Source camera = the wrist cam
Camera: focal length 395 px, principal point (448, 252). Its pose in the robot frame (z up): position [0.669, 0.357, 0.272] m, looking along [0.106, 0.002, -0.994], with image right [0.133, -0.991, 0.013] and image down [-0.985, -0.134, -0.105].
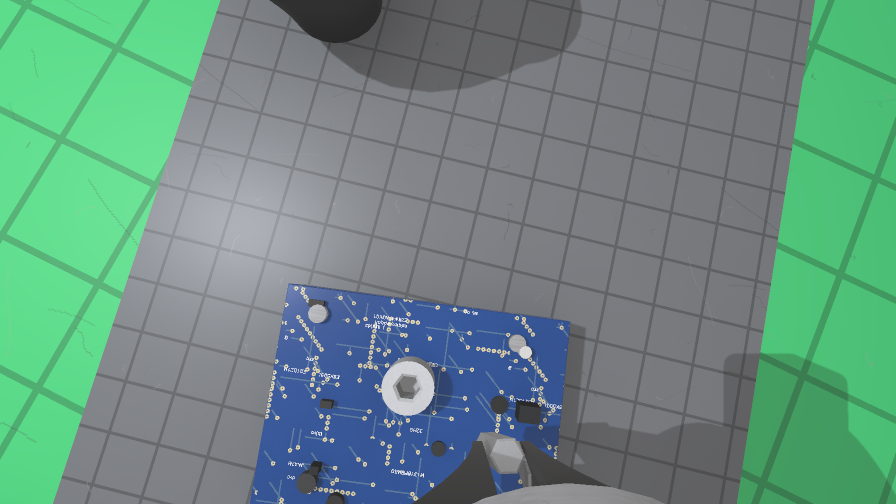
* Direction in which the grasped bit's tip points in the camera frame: [-0.07, 0.37, 0.93]

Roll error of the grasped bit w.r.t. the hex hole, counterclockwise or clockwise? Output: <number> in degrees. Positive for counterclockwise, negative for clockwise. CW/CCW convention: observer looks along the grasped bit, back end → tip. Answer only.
+8

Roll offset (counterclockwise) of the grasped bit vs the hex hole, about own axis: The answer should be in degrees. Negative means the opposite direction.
+8

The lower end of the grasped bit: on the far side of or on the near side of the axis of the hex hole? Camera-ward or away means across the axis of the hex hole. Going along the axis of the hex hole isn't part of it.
Far side

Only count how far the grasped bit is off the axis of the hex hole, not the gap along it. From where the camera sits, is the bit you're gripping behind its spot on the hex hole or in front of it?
Behind
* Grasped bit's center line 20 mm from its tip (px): (499, 451)

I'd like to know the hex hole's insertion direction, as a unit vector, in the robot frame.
[0.00, 0.00, -1.00]
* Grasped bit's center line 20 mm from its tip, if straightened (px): (496, 473)

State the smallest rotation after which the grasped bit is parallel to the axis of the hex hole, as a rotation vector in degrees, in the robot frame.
[-1, -16, 0]
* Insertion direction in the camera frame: [-0.01, 0.11, 0.99]
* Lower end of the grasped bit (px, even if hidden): (487, 445)

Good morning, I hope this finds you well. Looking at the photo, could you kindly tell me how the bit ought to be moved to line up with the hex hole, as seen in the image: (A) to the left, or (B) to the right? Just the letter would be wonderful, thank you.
A

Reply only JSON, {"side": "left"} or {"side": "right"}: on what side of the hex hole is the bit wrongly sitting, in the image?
{"side": "right"}

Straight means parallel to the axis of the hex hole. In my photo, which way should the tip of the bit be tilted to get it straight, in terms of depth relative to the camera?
Toward the camera
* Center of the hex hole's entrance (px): (407, 388)
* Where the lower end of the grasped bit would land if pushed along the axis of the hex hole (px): (481, 424)

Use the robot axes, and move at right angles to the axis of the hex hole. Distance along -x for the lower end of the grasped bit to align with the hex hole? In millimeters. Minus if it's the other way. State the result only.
-9.4
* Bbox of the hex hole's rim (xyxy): [396, 376, 419, 399]
